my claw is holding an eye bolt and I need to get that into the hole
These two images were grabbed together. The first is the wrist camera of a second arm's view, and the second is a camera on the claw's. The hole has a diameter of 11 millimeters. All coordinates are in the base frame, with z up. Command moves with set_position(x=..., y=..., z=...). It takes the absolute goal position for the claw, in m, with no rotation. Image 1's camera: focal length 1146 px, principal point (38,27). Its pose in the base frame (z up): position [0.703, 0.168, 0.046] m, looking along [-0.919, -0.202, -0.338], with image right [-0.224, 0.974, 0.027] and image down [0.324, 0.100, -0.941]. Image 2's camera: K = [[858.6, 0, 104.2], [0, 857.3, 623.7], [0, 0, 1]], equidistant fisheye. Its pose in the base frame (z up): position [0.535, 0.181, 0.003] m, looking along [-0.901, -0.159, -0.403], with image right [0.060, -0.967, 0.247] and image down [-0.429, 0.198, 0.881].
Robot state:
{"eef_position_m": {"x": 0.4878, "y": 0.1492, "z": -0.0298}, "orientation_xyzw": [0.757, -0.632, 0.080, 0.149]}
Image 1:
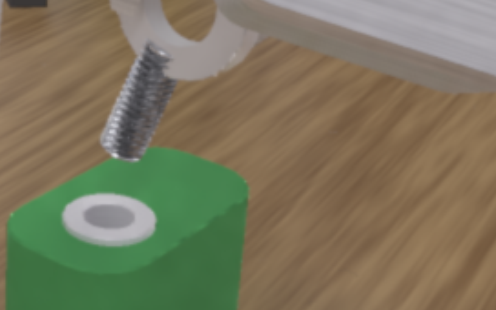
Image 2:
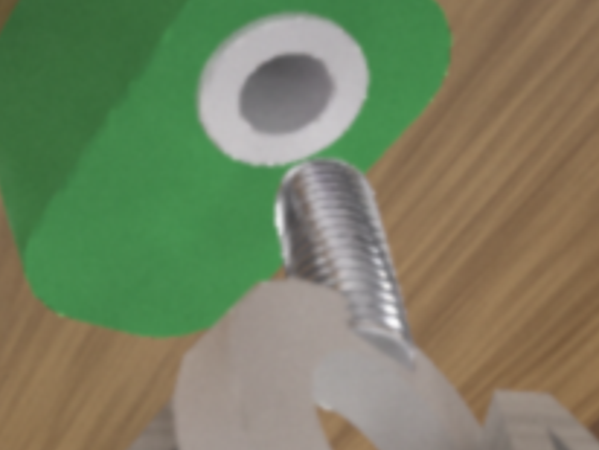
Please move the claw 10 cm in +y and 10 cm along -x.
set_position(x=0.3878, y=0.2492, z=-0.0298)
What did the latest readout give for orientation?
[0.757, -0.632, 0.080, 0.149]
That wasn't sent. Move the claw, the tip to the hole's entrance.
set_position(x=0.4914, y=0.1480, z=-0.0439)
